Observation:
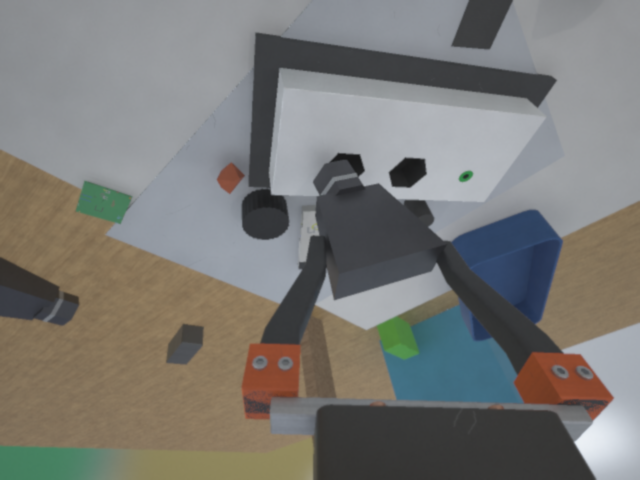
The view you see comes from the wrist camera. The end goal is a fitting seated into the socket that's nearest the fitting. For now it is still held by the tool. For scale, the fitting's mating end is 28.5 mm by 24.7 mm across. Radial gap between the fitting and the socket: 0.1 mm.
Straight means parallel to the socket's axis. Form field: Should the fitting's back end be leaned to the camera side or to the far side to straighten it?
The back end should be leaned 5° to the camera side.
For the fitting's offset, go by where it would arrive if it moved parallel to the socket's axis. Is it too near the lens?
Yes
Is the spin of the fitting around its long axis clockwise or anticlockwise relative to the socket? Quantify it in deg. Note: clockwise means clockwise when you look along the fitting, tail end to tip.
Anticlockwise, 8 degrees
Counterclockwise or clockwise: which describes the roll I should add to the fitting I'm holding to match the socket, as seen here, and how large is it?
Clockwise, 8°.
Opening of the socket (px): [344, 169]
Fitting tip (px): [333, 176]
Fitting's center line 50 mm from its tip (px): [367, 234]
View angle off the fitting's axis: 46 degrees
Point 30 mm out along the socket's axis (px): [355, 201]
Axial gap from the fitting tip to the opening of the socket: 7.4 mm
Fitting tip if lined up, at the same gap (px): [346, 177]
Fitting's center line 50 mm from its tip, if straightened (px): [350, 236]
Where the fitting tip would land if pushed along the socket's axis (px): [331, 169]
